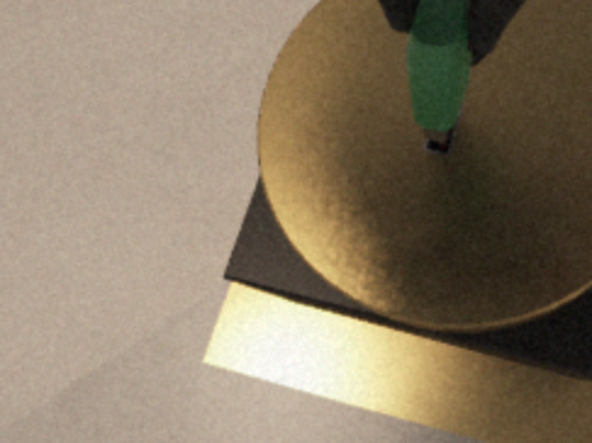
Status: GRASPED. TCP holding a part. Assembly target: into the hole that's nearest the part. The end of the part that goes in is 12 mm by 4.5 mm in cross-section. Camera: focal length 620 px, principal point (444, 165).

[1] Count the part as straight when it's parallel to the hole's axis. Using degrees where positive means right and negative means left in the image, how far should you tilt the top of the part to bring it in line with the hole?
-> -4°
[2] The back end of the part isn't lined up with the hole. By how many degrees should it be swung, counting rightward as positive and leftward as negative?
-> -4°
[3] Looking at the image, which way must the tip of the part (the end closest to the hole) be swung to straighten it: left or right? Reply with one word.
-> right
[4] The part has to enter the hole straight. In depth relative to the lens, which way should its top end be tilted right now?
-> Away from the lens
